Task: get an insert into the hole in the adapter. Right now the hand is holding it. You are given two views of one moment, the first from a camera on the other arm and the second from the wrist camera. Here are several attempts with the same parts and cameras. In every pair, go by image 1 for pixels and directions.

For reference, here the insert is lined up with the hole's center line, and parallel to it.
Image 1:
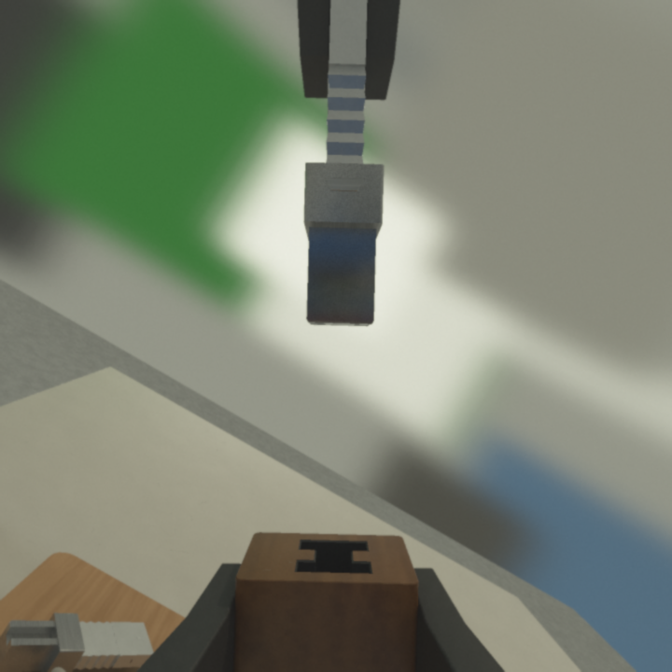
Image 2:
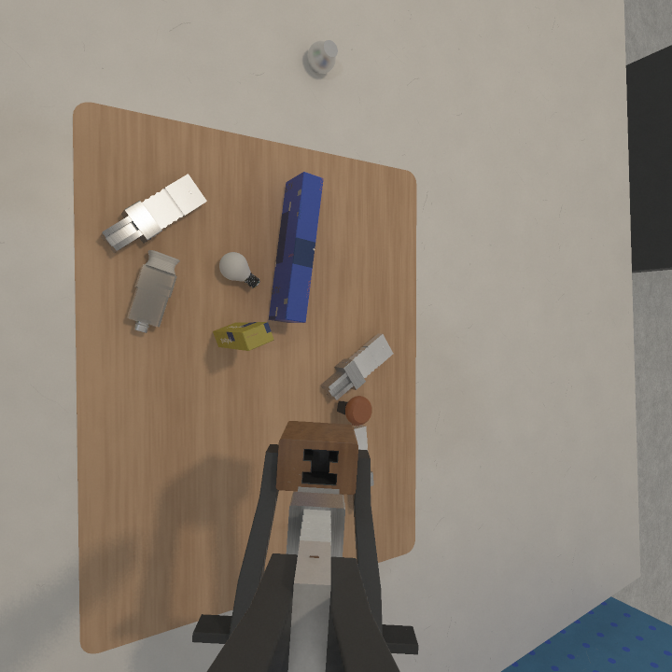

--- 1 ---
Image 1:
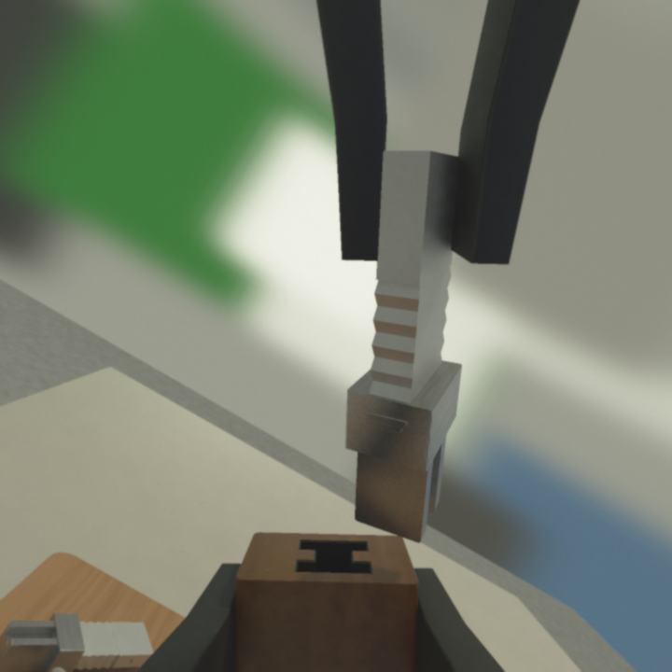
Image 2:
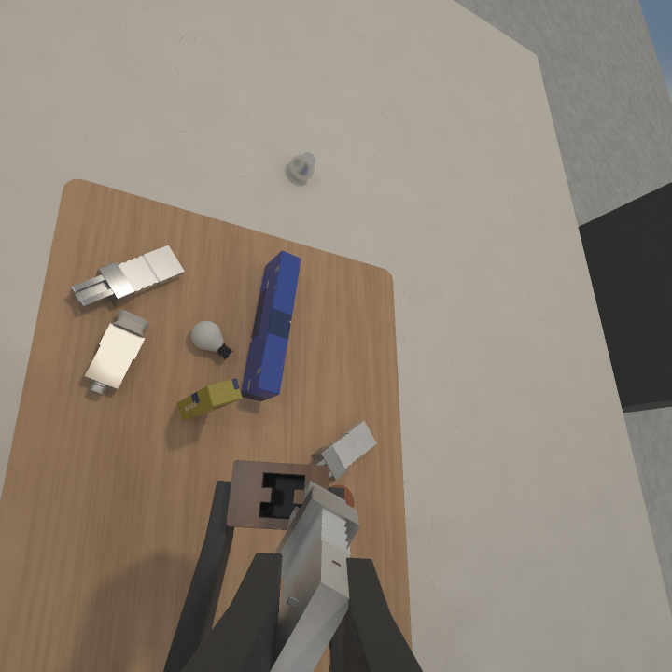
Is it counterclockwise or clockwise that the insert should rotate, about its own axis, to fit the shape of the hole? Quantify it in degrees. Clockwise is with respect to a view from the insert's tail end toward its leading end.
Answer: 26 degrees counterclockwise

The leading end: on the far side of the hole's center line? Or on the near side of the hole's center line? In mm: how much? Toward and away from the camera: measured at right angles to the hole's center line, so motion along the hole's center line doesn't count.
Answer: 2.8 mm to the near side

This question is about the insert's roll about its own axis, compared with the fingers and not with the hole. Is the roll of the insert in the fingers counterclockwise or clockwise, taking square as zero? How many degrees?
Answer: 26 degrees clockwise
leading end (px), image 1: (397, 512)
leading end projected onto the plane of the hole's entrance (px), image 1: (396, 563)
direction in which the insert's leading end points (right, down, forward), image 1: [-0.02, 0.95, 0.32]
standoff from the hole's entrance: 13.8 mm
